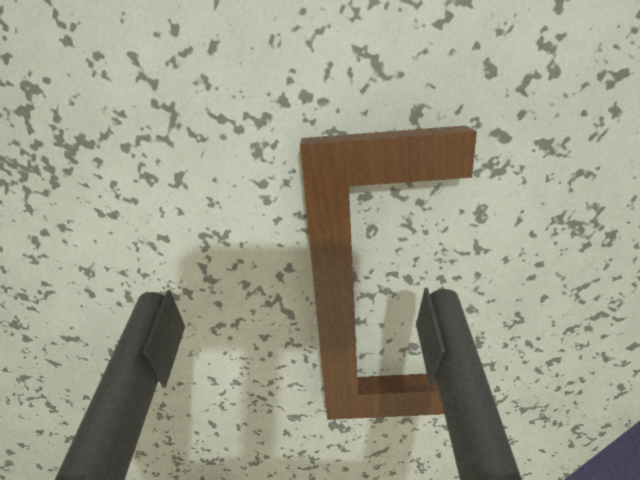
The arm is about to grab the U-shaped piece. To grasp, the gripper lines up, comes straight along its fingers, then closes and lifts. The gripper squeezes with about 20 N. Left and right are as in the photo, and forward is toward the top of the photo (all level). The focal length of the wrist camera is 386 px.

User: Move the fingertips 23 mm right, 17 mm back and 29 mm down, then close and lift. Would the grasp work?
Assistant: Yes.
